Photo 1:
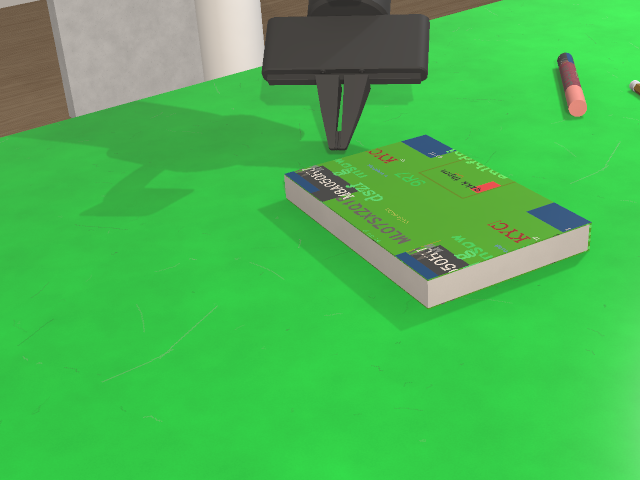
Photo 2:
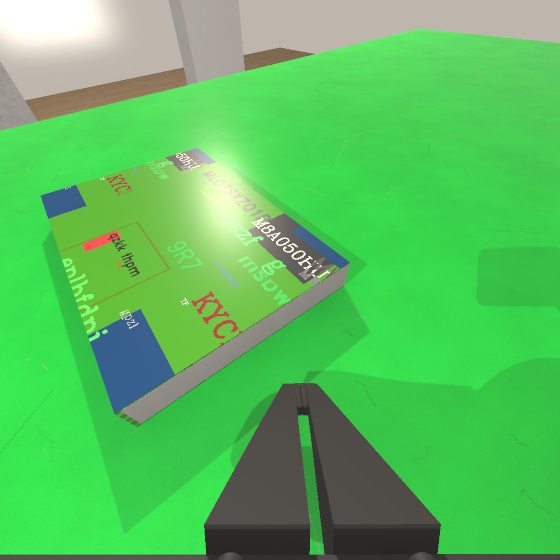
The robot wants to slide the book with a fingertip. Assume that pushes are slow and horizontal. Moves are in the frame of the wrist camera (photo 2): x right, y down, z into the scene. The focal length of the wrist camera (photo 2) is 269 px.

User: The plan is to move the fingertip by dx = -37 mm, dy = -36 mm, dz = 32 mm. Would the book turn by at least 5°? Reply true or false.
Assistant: false

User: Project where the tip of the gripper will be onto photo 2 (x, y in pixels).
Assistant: (229, 299)

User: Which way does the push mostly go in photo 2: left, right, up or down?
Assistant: up

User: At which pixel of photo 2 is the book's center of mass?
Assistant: (178, 236)

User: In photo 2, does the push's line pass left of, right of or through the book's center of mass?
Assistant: Through it
